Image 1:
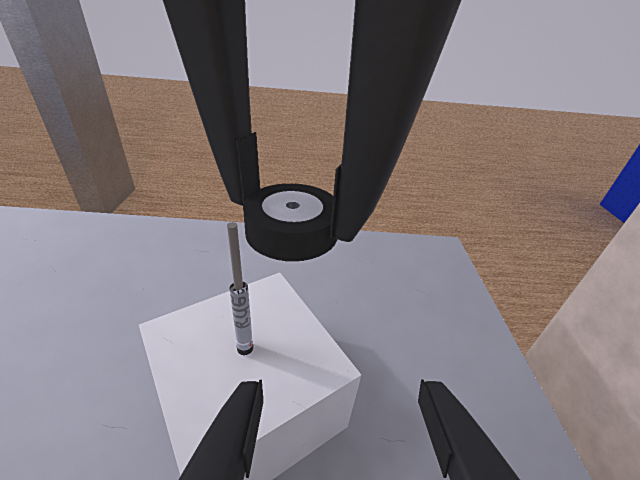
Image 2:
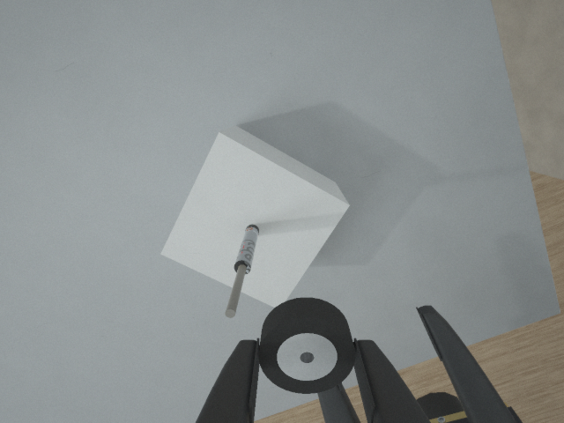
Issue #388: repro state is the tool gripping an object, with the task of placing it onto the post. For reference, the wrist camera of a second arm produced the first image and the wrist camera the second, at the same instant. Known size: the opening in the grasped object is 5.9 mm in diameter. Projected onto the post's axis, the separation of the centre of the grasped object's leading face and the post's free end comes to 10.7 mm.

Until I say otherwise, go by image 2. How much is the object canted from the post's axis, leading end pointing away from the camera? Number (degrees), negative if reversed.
0
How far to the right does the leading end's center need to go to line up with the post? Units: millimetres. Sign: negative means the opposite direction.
-37.0
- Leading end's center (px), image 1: (292, 233)
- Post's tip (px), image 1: (232, 225)
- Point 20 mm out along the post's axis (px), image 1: (228, 190)
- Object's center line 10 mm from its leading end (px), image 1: (292, 214)
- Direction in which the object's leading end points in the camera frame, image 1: [-0.07, 0.81, 0.59]
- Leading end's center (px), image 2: (305, 333)
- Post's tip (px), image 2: (230, 313)
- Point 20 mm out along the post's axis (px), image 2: (222, 343)
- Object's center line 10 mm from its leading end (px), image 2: (306, 349)
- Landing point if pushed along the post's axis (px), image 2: (304, 318)
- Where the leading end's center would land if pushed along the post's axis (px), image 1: (291, 251)
